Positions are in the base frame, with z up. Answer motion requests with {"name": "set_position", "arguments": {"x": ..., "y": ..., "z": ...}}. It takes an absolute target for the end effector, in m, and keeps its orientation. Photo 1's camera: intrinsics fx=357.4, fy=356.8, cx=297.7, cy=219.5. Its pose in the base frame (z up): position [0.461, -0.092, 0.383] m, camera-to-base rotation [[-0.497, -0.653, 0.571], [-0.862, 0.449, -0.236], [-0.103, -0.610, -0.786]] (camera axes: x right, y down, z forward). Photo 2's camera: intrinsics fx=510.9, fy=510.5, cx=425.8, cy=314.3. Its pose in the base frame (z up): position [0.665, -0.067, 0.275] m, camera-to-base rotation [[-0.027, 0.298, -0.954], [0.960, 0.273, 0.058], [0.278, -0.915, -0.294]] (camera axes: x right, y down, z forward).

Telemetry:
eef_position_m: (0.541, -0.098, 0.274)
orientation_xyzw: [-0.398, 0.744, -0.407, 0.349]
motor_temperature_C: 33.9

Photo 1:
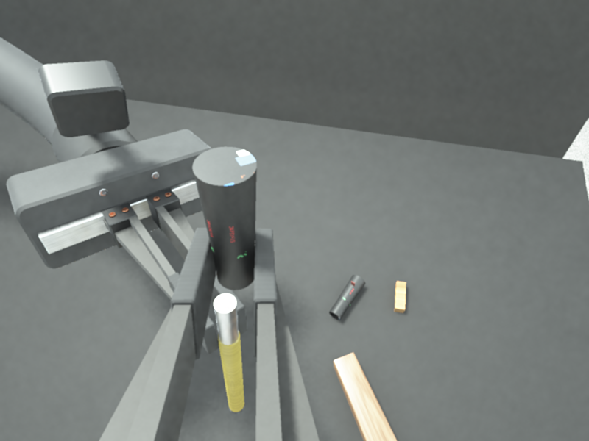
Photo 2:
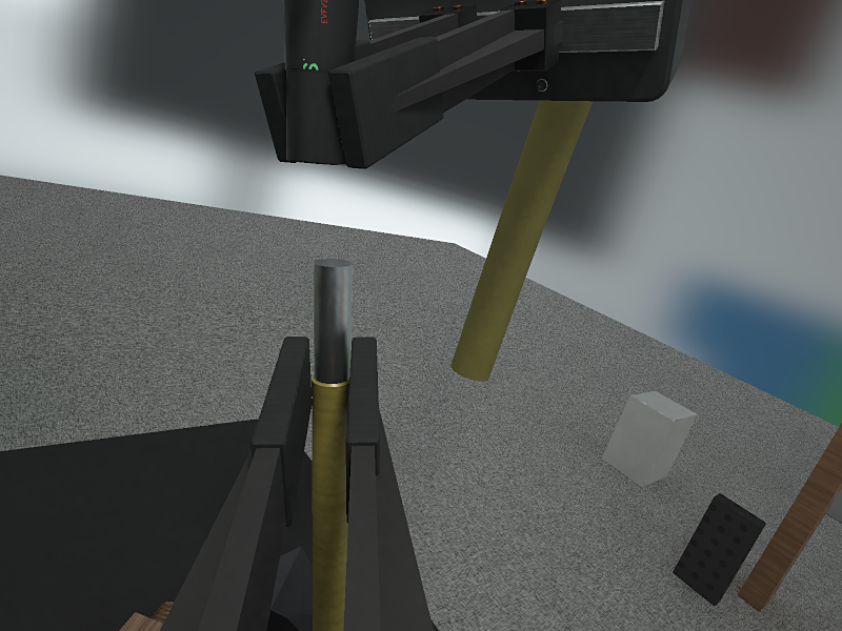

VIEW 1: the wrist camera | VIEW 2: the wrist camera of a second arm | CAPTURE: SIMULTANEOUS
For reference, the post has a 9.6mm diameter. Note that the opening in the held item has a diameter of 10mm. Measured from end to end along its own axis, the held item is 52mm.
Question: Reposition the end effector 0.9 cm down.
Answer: {"name": "set_position", "arguments": {"x": 0.541, "y": -0.098, "z": 0.265}}
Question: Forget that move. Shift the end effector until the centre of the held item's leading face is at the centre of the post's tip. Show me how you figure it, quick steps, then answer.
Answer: Now at (0.541, -0.098, 0.274)
Move by (0.004, 0.010, -0.022)
x: 0.541 + 0.004 = 0.545
y: -0.098 + 0.010 = -0.088
z: 0.274 - 0.022 = 0.252
Answer: {"name": "set_position", "arguments": {"x": 0.545, "y": -0.088, "z": 0.252}}
